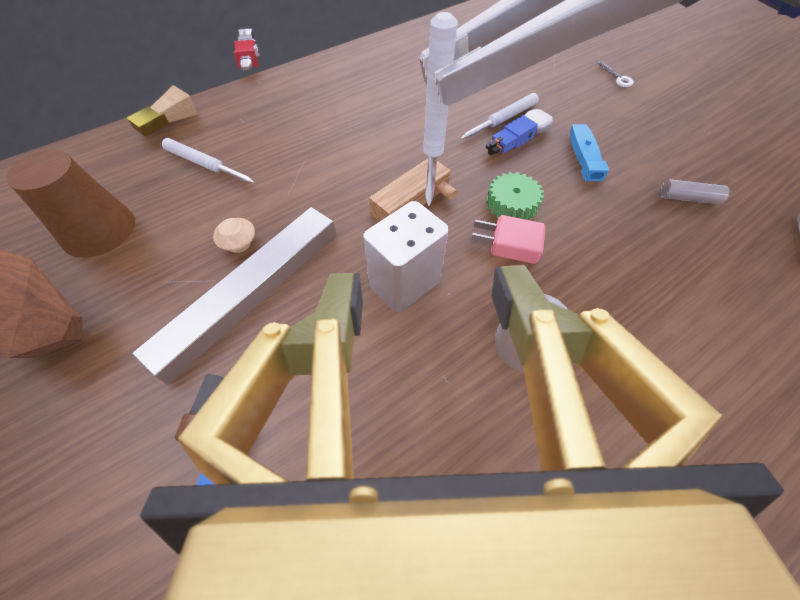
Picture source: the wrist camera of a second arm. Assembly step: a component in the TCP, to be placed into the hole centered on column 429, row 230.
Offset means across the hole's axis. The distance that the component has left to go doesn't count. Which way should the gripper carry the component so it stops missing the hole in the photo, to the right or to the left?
It should carry it to the right.

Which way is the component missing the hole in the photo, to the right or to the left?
It's missing it to the left.

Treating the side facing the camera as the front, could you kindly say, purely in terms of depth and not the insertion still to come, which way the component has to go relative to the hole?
Toward the front

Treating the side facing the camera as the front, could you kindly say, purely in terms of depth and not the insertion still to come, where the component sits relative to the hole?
Behind it
